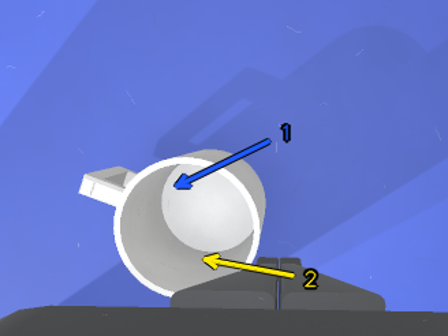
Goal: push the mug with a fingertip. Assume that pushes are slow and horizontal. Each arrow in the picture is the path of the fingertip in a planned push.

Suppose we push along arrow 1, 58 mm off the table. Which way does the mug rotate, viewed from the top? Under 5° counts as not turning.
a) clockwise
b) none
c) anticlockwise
c
